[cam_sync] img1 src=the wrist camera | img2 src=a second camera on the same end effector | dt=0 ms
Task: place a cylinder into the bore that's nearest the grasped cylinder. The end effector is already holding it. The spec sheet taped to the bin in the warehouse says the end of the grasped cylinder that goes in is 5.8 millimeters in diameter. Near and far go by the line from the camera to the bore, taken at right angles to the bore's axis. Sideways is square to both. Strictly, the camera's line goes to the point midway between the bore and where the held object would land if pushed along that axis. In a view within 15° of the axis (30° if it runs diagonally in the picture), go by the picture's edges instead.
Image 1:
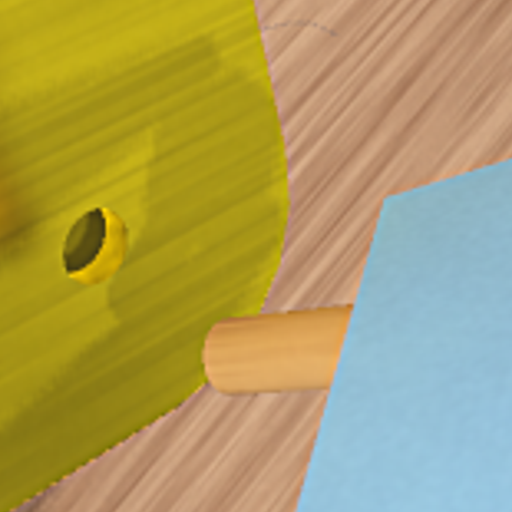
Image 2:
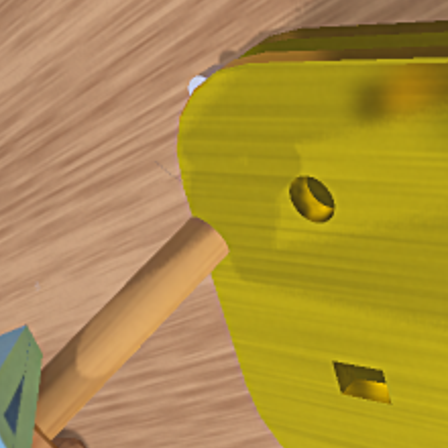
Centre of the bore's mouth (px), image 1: [96, 246]
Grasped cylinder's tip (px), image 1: [230, 356]
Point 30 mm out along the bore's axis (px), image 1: [301, 351]
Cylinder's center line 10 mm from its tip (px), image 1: [315, 348]
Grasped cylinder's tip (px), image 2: [208, 236]
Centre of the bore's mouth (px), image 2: [311, 199]
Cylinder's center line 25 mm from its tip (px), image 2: [50, 400]
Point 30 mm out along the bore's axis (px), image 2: [158, 333]
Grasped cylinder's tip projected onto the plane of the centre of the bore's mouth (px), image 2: [296, 163]
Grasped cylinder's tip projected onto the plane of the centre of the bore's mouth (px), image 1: [115, 293]

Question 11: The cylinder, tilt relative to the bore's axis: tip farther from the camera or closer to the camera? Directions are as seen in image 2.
Closer

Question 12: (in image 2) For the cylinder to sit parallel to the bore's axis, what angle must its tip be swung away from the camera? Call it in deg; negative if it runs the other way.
19

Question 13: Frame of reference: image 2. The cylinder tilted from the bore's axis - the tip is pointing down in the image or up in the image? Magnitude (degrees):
Up, 6°

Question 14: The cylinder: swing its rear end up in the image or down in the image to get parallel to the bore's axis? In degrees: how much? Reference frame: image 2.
Up, 6°

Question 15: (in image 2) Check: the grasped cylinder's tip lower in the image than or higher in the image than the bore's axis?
Higher

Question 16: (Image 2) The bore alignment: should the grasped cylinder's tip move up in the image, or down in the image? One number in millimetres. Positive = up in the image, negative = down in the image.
-4.5
